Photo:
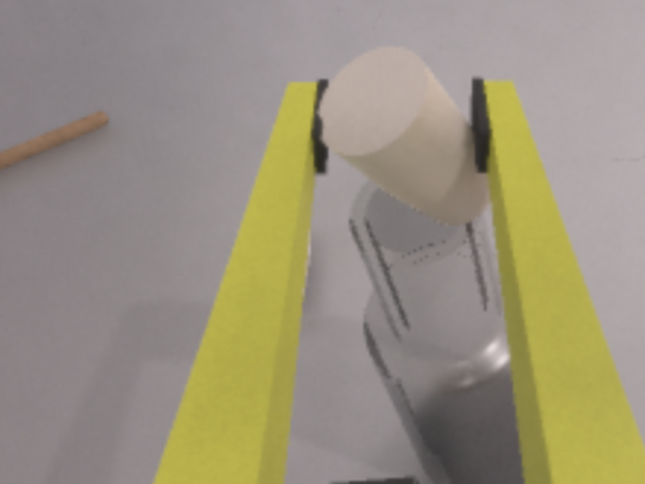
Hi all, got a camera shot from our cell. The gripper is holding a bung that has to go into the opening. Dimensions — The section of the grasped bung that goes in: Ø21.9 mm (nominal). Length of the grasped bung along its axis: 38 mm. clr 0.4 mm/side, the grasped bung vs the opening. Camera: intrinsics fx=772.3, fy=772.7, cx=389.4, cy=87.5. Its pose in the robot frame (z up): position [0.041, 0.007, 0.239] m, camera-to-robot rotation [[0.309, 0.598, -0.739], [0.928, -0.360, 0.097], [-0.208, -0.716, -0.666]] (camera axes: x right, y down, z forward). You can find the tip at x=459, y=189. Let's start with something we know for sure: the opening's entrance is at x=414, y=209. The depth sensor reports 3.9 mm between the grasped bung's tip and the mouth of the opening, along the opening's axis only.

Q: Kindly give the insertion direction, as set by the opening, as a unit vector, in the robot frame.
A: [0.00, 0.00, -1.00]
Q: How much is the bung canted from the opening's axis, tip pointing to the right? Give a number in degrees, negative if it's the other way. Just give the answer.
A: 18.9
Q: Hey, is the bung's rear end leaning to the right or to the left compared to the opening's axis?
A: Left
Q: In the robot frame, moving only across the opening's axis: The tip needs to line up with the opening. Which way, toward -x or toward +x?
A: -x
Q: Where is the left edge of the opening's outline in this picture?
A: x=365, y=222
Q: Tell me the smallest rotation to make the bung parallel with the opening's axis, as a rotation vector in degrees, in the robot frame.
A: [-20, -3, 0]
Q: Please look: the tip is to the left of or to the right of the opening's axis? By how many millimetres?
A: 11 mm right
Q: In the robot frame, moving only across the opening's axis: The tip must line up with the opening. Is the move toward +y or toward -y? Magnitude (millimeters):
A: 10 mm -y
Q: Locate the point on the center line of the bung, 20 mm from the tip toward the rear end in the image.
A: x=416, y=145
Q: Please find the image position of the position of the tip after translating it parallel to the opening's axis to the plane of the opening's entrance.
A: x=462, y=200
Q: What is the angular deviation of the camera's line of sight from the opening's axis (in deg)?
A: 39.1
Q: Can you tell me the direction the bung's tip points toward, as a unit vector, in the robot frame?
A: [-0.04, 0.33, -0.94]
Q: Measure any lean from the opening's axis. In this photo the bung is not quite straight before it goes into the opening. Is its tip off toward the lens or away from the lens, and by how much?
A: Away from the lens, 5.8°
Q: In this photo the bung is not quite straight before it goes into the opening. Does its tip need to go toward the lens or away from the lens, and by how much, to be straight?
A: Toward the lens, 5.8°
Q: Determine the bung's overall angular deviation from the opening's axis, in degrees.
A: 19.7
